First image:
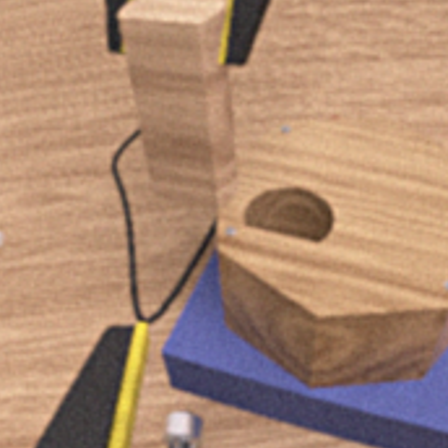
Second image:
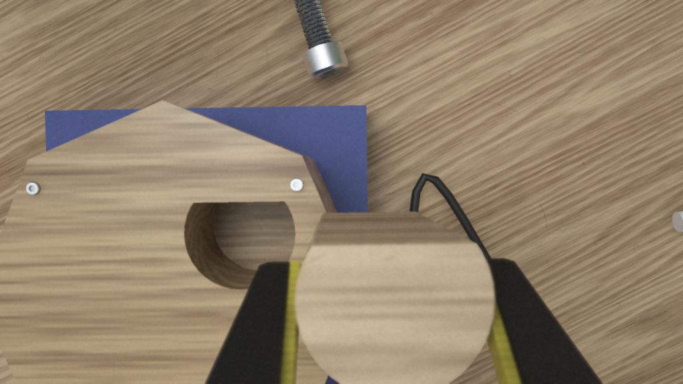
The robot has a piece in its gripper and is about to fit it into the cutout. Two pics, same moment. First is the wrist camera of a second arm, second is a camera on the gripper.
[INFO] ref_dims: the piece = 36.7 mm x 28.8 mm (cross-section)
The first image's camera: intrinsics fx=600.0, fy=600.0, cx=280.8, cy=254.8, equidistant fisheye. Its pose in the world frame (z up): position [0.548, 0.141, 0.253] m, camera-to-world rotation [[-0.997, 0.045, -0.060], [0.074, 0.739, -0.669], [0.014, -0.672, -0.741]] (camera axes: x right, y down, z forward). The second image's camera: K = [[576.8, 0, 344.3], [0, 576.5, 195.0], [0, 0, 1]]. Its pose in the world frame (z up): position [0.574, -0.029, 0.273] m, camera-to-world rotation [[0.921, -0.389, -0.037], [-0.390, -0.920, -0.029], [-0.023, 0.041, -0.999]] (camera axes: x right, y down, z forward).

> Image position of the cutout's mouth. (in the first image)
[289, 216]
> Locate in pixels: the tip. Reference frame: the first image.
[195, 187]
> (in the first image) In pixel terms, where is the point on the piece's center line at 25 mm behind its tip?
[188, 140]
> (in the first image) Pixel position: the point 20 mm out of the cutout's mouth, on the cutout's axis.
[290, 179]
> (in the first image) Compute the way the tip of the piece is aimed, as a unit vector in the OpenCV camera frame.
[0.02, 0.68, 0.73]
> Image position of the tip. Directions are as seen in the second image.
[370, 244]
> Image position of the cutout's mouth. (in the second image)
[239, 234]
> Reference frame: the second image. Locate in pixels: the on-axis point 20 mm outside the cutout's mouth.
[225, 241]
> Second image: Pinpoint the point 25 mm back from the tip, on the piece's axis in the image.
[374, 255]
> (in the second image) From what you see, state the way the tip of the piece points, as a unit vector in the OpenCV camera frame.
[-0.01, -0.04, 1.00]
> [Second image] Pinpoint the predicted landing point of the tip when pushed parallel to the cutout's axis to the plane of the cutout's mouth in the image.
[369, 243]
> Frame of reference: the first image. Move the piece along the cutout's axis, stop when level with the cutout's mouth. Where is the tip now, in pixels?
[195, 188]
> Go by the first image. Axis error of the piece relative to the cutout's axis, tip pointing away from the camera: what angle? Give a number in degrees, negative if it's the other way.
-0.9
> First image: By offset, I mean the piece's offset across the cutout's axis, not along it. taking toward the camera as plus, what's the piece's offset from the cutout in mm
-19.7 mm
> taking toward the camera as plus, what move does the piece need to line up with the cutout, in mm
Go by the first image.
+19.7 mm
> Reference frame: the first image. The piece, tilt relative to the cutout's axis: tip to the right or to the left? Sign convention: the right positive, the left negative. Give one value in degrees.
1.8
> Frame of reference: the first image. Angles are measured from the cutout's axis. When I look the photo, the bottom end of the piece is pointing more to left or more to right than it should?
right
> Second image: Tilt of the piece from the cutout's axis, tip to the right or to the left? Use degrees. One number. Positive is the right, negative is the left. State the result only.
-2.0
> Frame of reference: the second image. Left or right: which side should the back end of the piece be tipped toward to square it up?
Left
